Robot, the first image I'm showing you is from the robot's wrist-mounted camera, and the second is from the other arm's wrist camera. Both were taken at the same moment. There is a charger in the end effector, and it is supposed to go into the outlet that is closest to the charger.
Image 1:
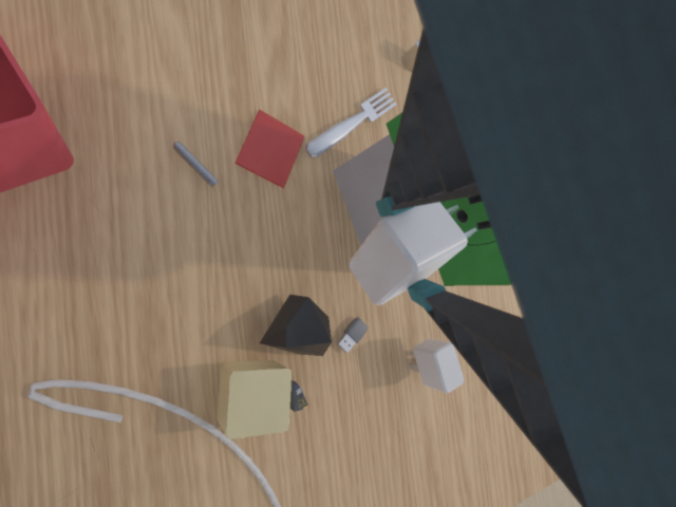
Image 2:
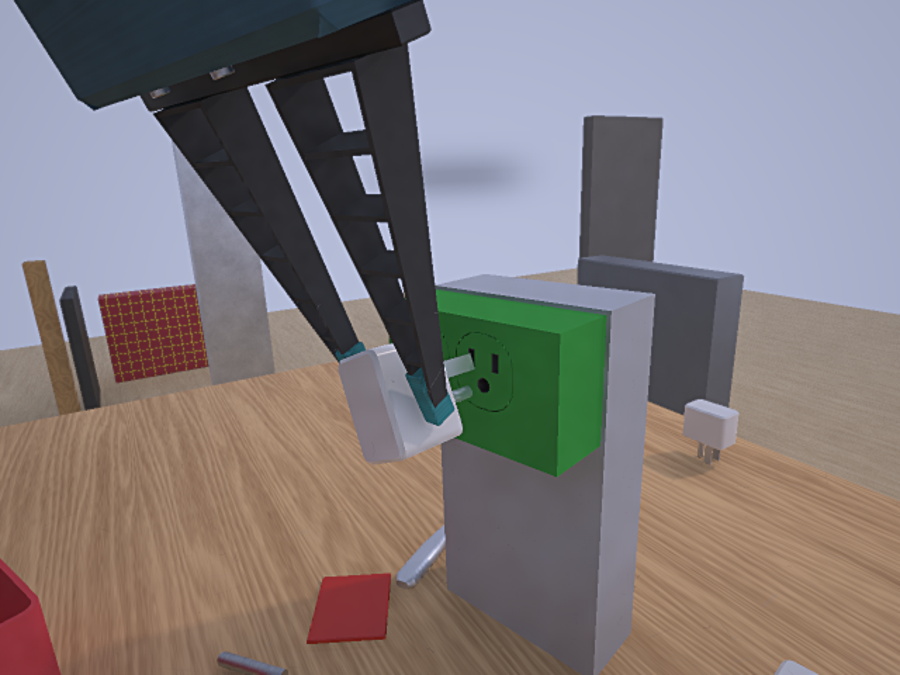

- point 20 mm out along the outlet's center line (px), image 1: (442, 228)
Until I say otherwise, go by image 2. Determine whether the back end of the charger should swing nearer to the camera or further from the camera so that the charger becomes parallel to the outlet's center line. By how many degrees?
further, 1°
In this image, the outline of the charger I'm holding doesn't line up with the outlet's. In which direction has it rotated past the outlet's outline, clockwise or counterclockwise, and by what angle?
Counterclockwise, 24°.
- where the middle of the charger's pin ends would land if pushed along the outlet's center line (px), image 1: (476, 217)
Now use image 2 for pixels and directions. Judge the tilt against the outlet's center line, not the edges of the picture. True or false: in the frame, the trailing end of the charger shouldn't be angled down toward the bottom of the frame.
False
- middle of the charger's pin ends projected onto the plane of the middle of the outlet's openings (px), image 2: (486, 367)
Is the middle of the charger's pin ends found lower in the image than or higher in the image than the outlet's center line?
higher
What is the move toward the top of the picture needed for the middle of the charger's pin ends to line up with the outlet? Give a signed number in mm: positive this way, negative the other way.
-1
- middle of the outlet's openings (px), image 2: (483, 372)
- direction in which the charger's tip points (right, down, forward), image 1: [0.79, -0.36, 0.50]
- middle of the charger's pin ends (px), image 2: (464, 377)
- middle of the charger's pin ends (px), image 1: (456, 227)
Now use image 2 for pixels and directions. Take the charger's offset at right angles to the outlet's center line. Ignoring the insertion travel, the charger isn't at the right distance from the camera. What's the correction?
Move it farther from the camera.
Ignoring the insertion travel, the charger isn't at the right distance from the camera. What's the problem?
It's too close to the camera.
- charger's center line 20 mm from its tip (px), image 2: (428, 389)
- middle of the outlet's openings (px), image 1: (471, 214)
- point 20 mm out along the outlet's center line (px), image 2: (450, 386)
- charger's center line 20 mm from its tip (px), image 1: (426, 242)
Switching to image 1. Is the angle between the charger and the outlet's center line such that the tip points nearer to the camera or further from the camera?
further
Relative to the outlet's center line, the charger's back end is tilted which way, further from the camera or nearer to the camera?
nearer
